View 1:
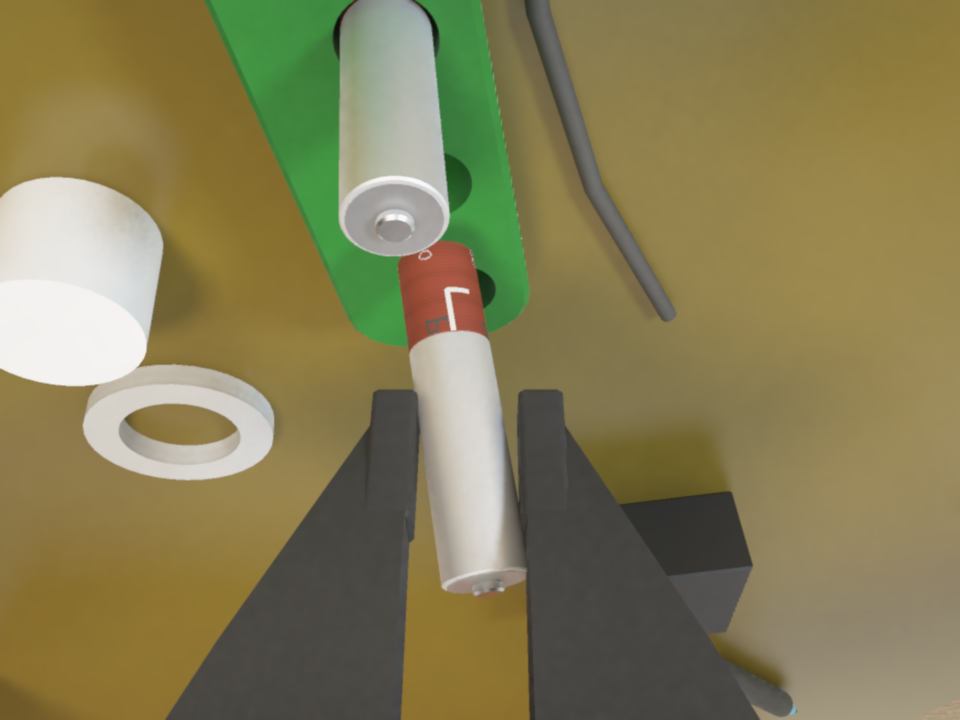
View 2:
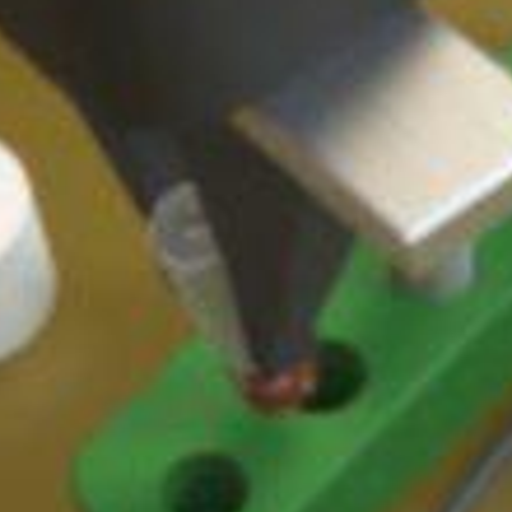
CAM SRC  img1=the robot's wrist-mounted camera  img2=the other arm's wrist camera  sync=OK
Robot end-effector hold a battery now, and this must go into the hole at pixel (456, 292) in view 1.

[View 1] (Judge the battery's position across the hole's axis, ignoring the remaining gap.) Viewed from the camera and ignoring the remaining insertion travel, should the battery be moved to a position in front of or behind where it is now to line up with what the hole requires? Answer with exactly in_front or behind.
behind
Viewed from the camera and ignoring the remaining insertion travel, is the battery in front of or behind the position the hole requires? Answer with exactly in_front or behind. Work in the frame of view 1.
in_front
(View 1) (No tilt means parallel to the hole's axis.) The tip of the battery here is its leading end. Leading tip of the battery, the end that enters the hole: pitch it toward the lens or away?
Away
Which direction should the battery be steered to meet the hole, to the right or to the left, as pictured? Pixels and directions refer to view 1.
It should be steered to the right.
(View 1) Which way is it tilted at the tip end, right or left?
left
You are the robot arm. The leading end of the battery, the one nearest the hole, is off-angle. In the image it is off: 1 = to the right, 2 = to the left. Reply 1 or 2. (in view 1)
2
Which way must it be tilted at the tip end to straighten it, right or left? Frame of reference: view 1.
right
